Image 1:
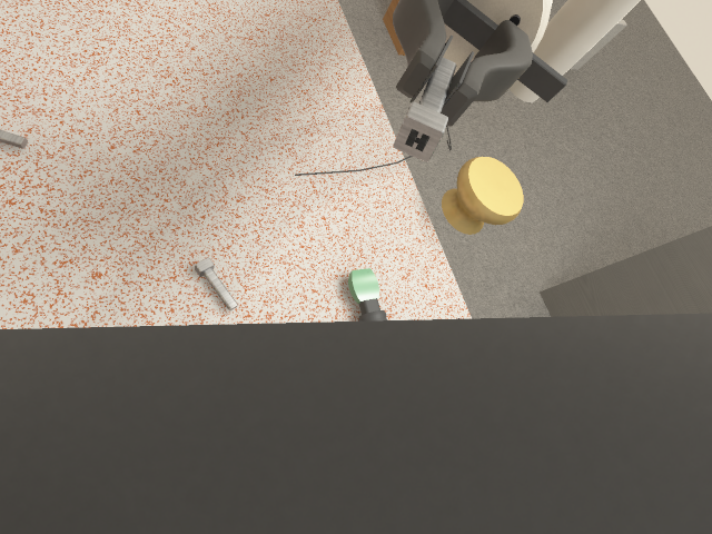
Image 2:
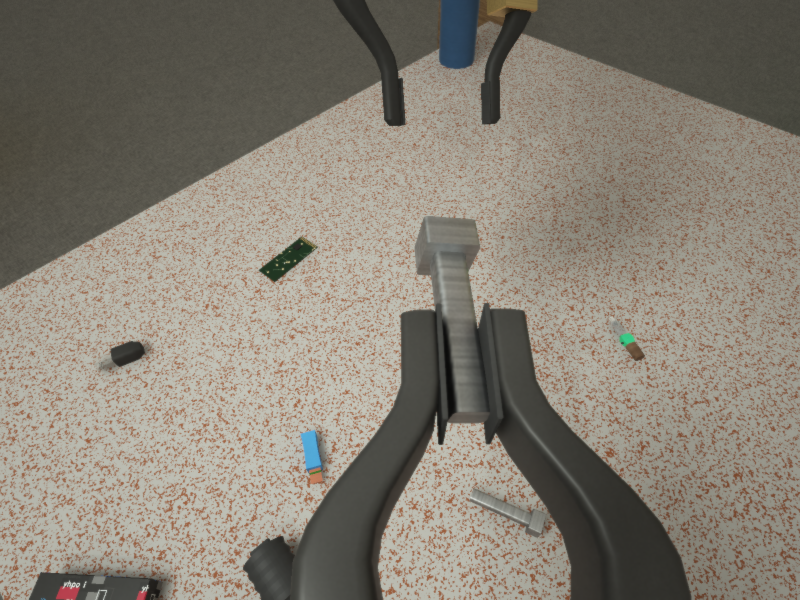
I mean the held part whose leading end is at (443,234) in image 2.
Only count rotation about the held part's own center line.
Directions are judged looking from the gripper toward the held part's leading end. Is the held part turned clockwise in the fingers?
yes

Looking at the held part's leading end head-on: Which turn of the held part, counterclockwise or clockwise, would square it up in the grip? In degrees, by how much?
clockwise, 11°
